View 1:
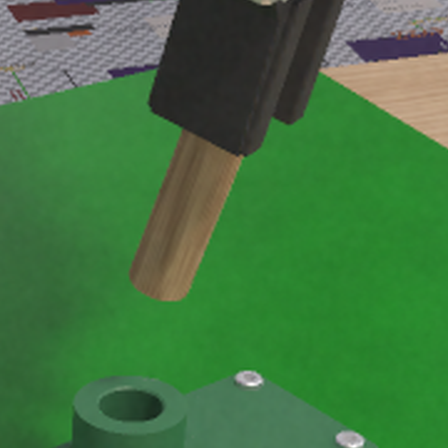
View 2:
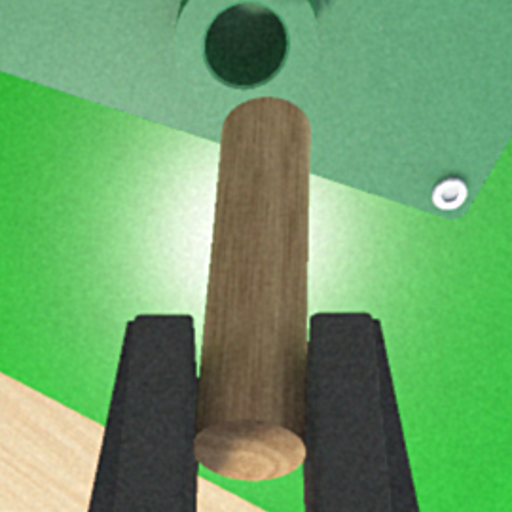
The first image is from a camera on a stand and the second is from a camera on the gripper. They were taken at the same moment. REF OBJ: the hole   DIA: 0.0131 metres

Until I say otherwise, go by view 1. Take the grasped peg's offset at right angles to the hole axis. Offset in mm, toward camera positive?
-2 mm
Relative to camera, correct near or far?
Near
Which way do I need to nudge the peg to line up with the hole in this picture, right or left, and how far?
Left, 4 mm
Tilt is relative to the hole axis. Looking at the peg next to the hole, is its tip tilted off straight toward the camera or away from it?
Its tip is tilted off away from the camera.
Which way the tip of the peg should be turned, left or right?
It should be turned to the right.
